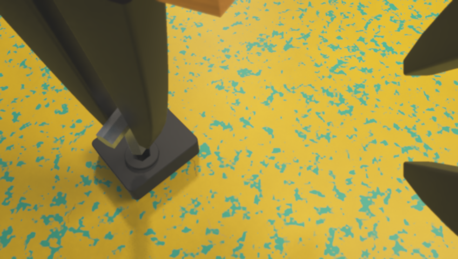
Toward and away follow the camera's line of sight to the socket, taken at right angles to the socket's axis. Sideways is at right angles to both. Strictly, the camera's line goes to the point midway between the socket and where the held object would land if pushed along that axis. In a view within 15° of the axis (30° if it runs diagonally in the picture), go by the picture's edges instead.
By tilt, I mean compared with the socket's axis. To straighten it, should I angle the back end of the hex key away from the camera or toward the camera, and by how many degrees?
Away from the camera, 10 degrees

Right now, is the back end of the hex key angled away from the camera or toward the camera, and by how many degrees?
Toward the camera, 10 degrees

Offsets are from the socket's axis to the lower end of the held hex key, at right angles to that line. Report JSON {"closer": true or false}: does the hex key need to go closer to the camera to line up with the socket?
{"closer": false}

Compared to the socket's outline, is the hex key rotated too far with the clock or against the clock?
against

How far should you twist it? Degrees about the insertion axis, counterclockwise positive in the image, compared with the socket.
-19
